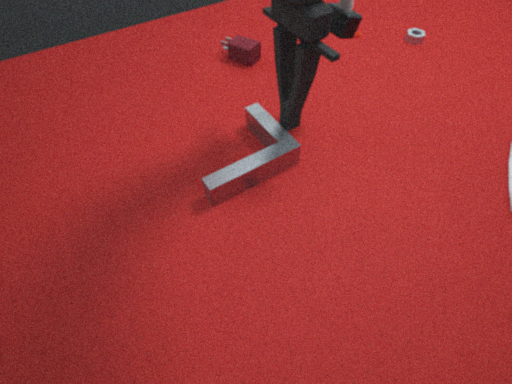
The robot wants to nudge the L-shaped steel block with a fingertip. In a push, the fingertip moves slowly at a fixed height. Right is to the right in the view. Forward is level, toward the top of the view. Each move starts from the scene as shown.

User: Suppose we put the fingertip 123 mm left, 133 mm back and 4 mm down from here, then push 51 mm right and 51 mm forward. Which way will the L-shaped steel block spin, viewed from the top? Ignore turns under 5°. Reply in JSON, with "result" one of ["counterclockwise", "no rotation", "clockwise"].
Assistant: {"result": "no rotation"}

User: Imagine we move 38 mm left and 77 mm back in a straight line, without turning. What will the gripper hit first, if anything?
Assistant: The L-shaped steel block

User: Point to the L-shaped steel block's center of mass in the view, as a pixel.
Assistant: (259, 154)

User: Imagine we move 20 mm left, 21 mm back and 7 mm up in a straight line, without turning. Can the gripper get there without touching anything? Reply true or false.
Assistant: false

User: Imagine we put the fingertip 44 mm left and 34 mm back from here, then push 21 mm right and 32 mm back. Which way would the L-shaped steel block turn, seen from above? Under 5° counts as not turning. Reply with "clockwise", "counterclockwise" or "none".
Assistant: none

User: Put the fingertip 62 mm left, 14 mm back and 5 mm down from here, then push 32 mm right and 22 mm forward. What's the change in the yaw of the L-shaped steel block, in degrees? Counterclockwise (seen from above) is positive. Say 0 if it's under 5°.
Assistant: -16
